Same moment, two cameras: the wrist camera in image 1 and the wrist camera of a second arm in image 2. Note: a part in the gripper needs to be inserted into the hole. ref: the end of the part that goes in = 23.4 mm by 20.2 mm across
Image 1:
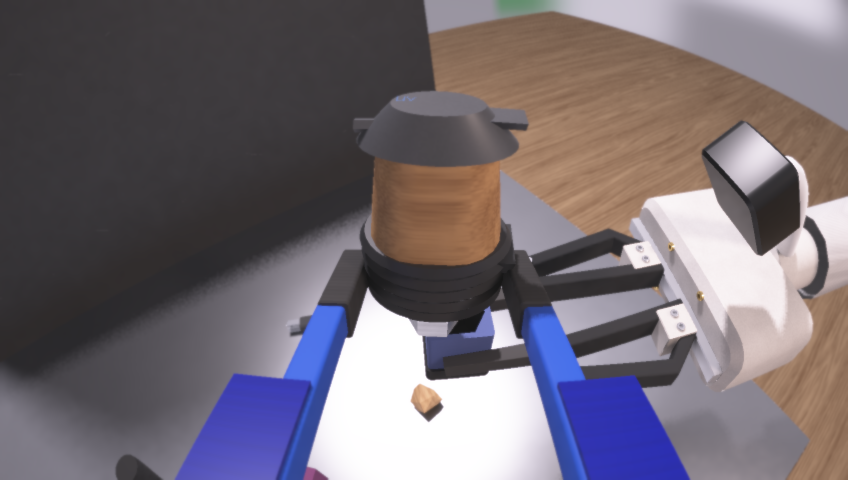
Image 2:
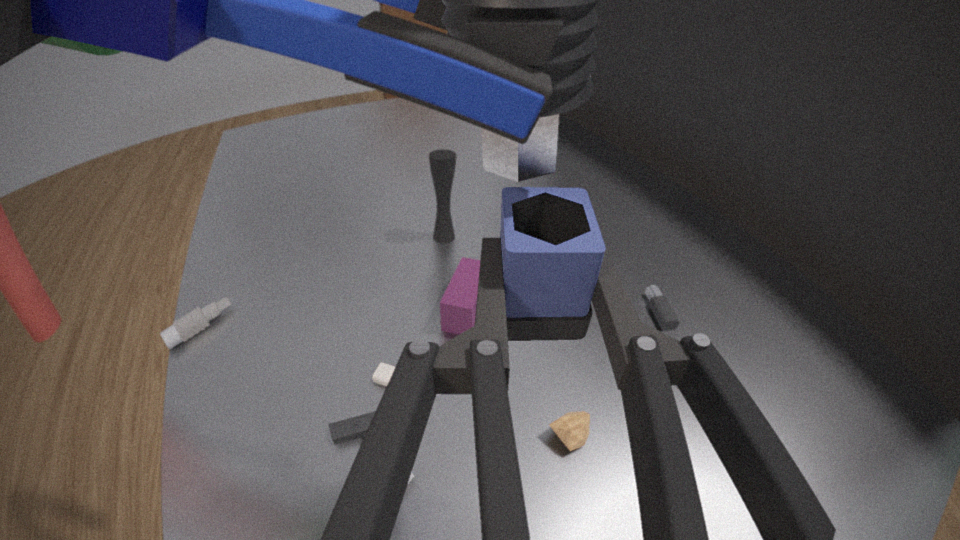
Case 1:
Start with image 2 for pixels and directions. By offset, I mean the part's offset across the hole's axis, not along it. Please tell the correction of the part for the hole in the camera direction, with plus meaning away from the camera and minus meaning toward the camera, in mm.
-10.8 mm

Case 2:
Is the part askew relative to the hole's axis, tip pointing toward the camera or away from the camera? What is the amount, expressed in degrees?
1.0° away

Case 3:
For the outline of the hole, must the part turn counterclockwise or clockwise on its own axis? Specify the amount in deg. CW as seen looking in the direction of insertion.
7.4° counterclockwise

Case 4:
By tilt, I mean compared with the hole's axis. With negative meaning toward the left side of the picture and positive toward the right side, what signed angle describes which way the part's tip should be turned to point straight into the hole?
-2.2°

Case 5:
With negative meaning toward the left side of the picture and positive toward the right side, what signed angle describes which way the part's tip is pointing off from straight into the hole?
+2.2°
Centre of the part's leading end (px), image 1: (433, 316)
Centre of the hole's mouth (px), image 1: (458, 313)
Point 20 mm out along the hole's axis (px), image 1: (460, 285)
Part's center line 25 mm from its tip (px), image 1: (434, 280)
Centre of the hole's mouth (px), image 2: (550, 216)
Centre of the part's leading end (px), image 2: (520, 161)
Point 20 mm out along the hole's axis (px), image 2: (557, 155)
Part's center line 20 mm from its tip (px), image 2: (520, 98)
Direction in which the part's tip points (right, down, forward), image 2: [0.04, 0.72, 0.70]
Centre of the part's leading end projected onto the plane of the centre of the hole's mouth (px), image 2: (518, 192)
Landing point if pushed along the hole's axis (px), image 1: (433, 331)

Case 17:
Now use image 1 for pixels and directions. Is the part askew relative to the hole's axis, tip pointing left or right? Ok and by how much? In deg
1.0° left

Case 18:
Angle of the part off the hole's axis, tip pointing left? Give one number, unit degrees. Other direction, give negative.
1.0
